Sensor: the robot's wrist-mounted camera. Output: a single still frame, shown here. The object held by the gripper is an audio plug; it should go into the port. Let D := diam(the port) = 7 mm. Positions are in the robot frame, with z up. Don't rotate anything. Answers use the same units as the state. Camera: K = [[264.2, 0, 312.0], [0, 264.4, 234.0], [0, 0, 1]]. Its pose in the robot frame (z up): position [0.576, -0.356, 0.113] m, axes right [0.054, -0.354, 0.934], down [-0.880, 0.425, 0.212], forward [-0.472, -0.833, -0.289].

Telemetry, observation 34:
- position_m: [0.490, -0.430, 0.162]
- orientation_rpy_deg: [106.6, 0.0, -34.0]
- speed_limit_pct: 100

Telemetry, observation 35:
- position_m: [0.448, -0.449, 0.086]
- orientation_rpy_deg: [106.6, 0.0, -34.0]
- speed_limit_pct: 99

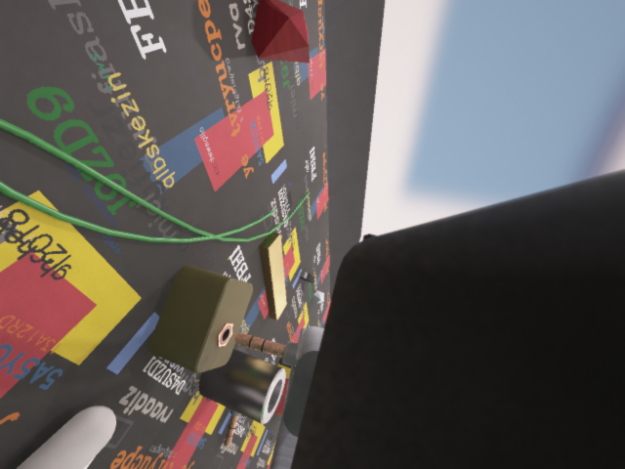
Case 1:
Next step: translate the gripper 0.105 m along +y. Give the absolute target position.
[0.448, -0.344, 0.086]

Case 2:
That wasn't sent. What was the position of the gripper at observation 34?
[0.490, -0.430, 0.162]
